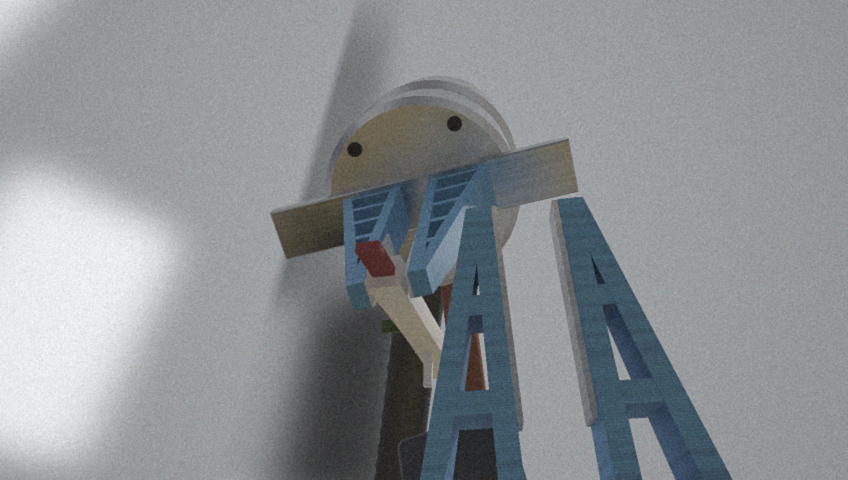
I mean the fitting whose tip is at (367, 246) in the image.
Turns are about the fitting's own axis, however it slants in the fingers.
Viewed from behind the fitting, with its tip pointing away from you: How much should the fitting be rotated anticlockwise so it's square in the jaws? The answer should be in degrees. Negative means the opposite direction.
-7

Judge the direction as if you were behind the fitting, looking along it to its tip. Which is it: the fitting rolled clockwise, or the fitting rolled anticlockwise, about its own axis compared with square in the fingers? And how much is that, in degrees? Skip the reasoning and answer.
anticlockwise, 7°

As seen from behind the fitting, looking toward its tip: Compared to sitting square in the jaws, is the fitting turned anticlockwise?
yes

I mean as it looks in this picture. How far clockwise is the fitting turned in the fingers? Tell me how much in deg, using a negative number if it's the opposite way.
7
